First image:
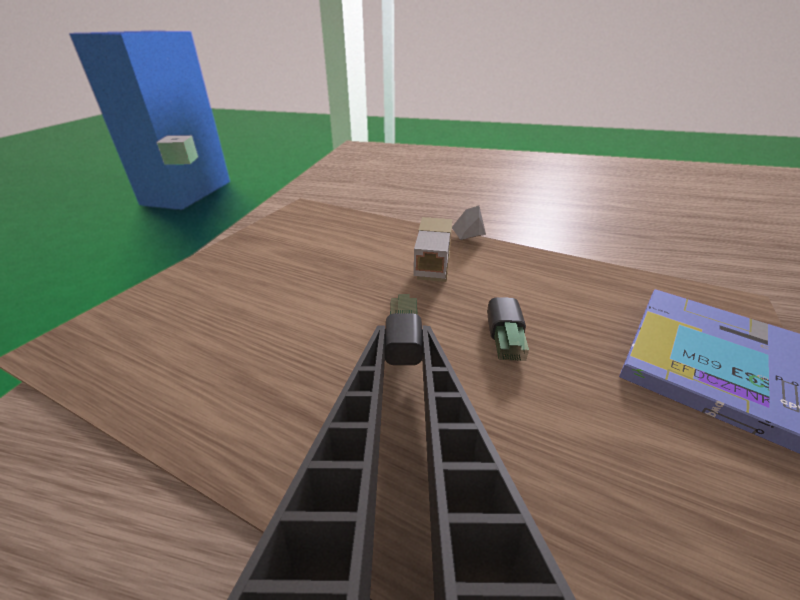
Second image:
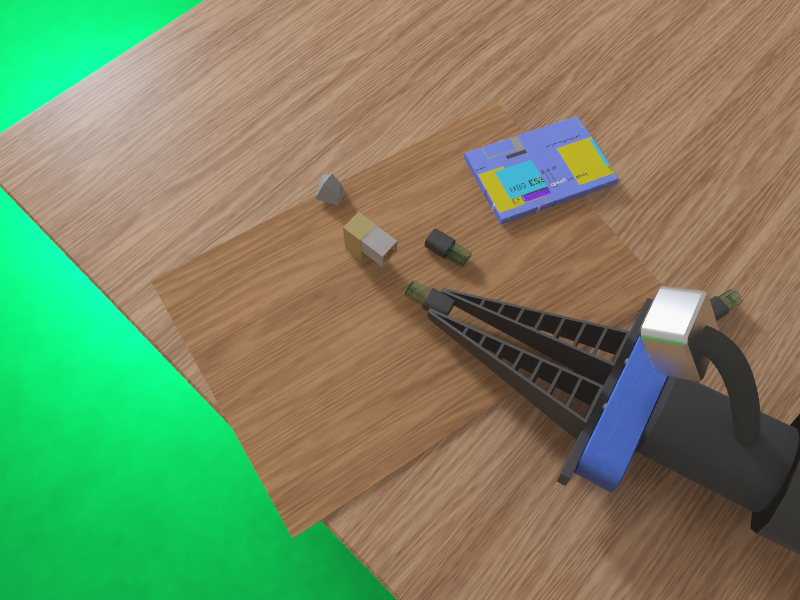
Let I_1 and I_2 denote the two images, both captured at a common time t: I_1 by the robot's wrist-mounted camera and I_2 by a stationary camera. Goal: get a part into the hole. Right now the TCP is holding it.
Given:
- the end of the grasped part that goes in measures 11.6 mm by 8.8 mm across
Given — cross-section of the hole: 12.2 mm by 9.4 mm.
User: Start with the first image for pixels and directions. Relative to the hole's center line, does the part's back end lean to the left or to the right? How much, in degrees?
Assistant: Right, 9°
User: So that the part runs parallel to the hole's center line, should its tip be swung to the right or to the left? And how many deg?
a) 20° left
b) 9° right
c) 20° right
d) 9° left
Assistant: b
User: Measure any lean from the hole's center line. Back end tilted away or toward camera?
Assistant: toward
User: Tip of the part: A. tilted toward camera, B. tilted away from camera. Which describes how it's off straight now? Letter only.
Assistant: B
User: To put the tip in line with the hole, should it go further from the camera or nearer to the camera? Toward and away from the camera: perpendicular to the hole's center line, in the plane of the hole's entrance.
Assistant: Nearer
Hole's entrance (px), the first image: (429, 263)
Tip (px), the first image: (403, 303)
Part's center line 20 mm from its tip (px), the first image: (403, 332)
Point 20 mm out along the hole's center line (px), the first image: (425, 286)
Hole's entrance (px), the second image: (389, 254)
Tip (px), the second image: (408, 287)
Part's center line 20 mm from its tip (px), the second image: (433, 301)
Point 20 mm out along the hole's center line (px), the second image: (411, 270)
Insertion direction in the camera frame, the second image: [-0.77, -0.59, 0.26]
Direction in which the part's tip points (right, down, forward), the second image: [-0.86, -0.47, 0.21]
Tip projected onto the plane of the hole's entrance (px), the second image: (381, 267)
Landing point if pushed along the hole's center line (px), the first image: (411, 274)
